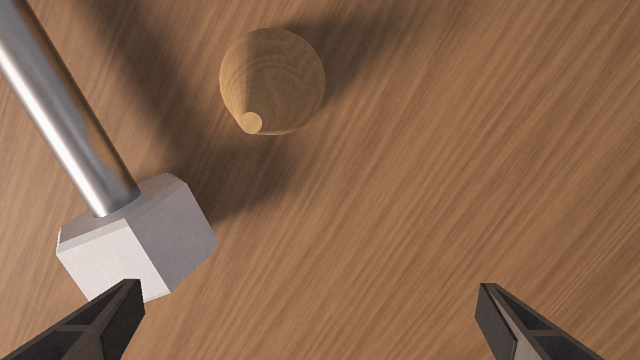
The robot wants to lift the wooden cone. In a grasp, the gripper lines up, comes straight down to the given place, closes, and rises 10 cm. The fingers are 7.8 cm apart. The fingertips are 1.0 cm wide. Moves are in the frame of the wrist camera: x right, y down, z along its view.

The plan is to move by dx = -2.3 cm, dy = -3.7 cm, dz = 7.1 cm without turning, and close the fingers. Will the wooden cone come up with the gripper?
No.
